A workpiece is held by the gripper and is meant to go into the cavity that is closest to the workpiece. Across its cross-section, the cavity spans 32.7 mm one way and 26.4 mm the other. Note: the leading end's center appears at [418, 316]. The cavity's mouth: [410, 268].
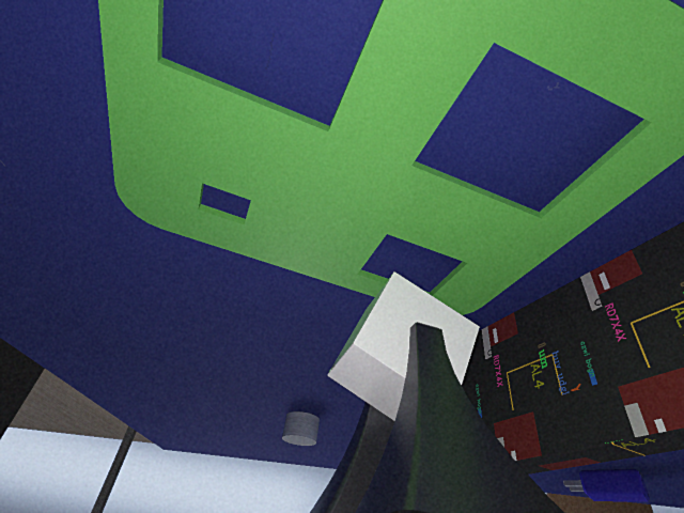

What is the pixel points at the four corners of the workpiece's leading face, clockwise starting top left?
[394, 271], [479, 326], [439, 356], [366, 308]
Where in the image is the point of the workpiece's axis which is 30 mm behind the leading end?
[384, 391]
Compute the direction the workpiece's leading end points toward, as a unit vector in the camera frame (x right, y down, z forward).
[0.45, -0.61, 0.65]
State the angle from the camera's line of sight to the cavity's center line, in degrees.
52 degrees
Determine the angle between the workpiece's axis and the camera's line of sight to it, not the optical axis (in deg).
51 degrees
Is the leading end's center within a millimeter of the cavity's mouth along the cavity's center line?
no
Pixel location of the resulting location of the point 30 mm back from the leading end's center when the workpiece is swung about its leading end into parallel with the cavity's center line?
[419, 406]
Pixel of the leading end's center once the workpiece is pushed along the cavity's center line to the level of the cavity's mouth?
[417, 263]
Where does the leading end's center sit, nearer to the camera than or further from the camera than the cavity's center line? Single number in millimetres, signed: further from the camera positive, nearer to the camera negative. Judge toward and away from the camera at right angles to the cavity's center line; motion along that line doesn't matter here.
-3.3
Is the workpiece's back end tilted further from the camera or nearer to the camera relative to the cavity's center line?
nearer
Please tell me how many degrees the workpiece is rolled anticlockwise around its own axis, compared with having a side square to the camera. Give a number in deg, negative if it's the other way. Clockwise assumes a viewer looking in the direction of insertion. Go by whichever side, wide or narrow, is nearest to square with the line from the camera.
-13
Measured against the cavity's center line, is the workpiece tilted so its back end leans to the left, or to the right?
left
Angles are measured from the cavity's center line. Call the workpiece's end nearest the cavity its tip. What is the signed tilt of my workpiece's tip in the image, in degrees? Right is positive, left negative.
19°
